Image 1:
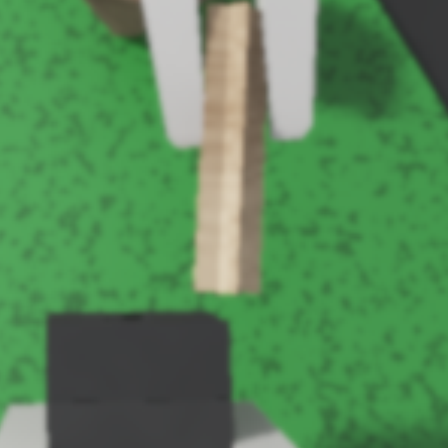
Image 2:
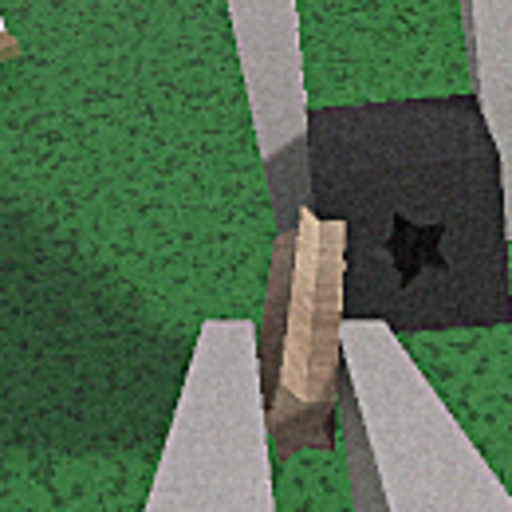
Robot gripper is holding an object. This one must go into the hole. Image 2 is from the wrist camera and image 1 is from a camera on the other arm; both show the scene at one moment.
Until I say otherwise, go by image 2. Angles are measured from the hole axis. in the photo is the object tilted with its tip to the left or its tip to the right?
right
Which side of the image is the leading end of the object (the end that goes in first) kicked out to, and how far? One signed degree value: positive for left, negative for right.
-4°
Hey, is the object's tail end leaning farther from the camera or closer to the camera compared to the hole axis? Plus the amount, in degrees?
0°
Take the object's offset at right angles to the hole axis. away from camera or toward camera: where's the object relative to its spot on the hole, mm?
toward camera, 5.0 mm
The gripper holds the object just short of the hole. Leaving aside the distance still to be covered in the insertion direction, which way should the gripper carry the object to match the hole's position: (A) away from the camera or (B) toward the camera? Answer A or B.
A
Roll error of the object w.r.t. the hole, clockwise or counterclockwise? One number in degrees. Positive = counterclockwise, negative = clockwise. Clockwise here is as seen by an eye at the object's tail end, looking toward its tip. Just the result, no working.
-7
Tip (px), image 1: [223, 291]
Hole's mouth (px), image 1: [131, 317]
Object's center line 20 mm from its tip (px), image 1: [229, 150]
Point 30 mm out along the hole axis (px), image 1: [126, 111]
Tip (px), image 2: [313, 239]
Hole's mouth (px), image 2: [412, 249]
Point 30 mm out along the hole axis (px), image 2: [439, 372]
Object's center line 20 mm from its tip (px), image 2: [305, 319]
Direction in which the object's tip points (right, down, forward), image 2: [0.12, -0.26, 0.96]
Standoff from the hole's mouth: 3.7 mm
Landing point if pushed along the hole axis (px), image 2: [312, 227]
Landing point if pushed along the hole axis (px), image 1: [224, 317]
